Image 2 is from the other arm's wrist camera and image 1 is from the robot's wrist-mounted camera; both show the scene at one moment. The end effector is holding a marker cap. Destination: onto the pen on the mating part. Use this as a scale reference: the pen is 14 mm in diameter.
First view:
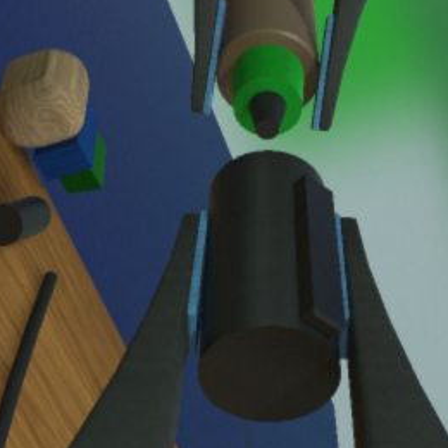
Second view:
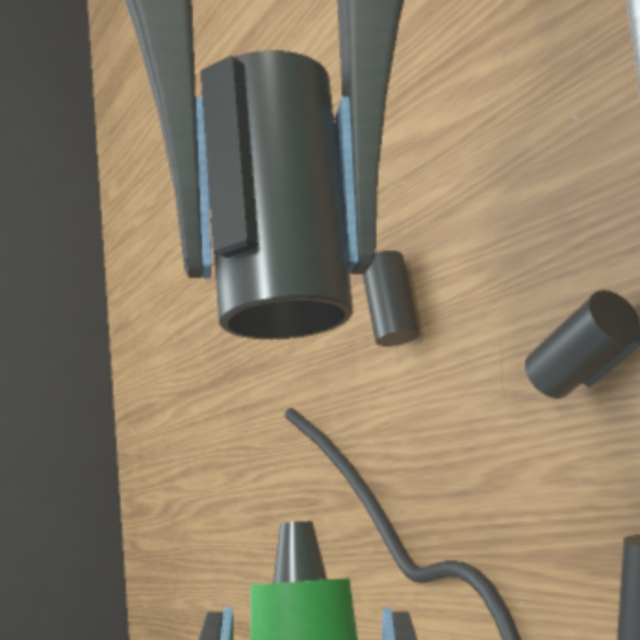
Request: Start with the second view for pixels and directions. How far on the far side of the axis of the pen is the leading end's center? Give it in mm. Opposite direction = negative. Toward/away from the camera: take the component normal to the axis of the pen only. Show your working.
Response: The second view: leading end at (286, 320), pen at (296, 522)
The first view: leading end at (267, 194), pen at (267, 129)
Let g be the gap along the axis, d the offset away from the second view's camera, and s the offset to the right in the second view
s ≈ 0.4 mm
In the second view it looks 25.6 mm out along the axis: 1.0 g - 0.05 d = 25.6
In the first view it looks 9.6 mm out along the axis: 0.54 g + 0.84 d - 0.09 s = 9.6
Solving: g = 25.4 mm, d = -4.8 mm
Final answer: -4.8
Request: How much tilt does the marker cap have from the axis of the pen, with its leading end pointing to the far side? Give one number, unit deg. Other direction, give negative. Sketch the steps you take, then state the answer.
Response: Leading end at (286, 320)
30 mm back along its center line: (267, 106)
If it were straight, that would be at (272, 98)
The difference has a component of 7.1 px to the far side
At about 3.41 px/mm, that's 7.1 / 3.41 = 2.1 mm
Its tail end leans asin(2.1 / 30) = 4° that way, so its leading end points to the near side
Final answer: -4
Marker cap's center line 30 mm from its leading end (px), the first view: (269, 356)
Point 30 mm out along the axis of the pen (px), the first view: (266, 240)
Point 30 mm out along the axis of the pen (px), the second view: (281, 295)
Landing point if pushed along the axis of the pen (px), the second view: (299, 520)
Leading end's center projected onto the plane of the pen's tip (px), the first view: (268, 105)
